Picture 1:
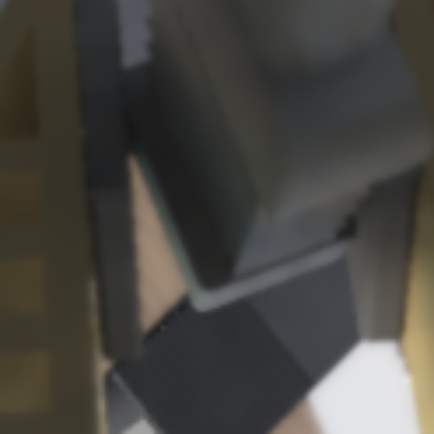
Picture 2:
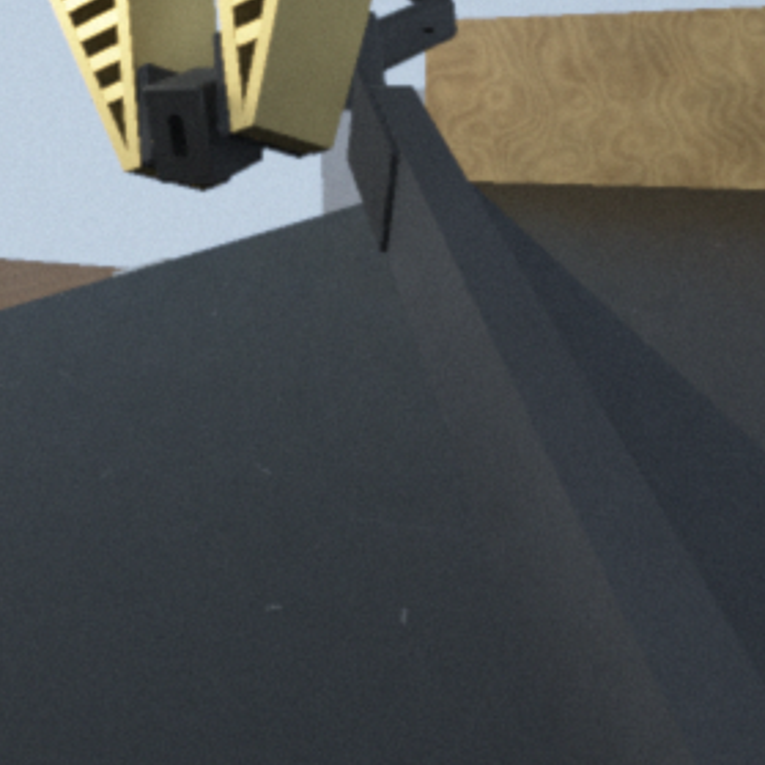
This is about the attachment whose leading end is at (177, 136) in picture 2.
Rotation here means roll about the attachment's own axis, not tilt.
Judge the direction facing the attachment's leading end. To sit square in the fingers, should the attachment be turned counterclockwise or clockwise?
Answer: counterclockwise
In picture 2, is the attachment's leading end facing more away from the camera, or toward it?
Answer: toward
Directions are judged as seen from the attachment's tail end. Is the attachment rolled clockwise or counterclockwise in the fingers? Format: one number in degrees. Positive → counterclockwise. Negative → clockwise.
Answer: +17
